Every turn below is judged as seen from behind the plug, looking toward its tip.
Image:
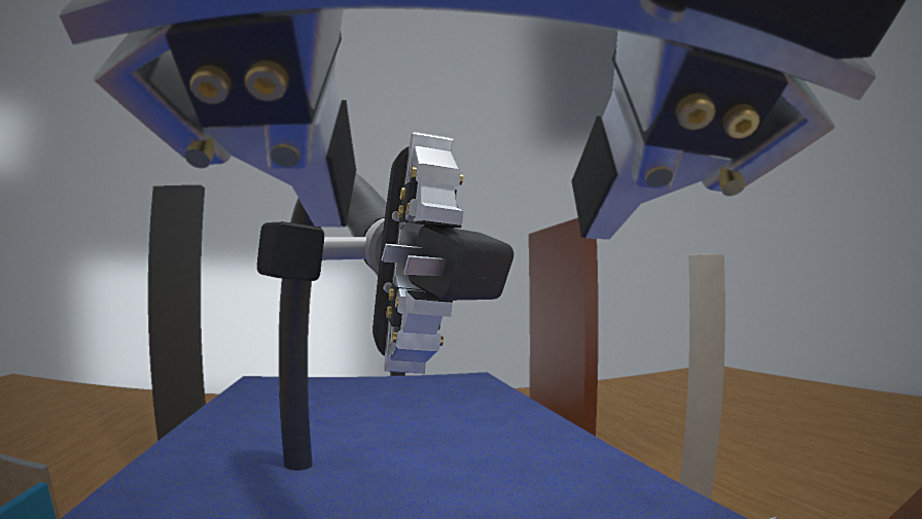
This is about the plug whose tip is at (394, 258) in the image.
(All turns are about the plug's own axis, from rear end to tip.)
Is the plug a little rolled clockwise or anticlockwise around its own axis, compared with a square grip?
Anticlockwise
